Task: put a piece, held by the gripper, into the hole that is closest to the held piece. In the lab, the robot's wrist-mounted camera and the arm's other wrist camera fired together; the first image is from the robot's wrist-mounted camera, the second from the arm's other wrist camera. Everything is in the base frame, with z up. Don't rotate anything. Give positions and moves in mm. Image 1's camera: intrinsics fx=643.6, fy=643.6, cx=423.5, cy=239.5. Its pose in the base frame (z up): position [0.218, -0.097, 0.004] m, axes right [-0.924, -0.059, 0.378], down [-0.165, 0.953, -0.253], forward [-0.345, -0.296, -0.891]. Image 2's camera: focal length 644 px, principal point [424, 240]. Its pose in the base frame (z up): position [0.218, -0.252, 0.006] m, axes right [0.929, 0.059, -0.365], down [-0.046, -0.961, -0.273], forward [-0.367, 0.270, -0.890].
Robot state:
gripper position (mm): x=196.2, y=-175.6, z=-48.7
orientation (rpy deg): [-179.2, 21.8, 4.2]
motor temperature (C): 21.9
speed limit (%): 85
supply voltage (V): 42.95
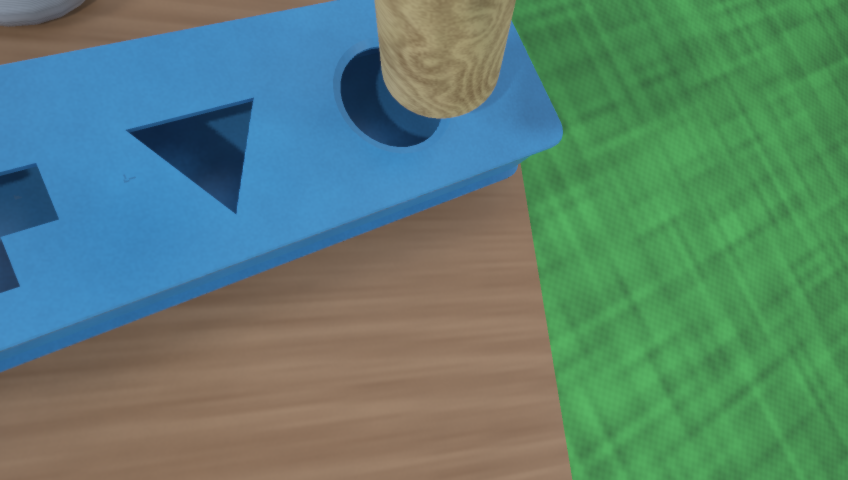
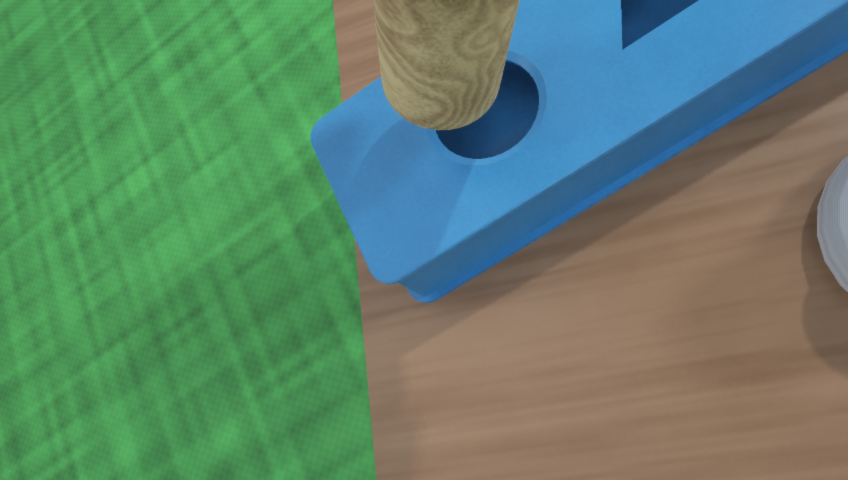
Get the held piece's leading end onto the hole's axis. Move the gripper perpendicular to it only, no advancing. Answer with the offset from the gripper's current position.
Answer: x=5.0, y=0.3, z=0.0

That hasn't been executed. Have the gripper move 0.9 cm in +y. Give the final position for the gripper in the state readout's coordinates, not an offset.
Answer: x=196.2, y=-166.6, z=-48.7

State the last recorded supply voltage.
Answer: 42.95 V
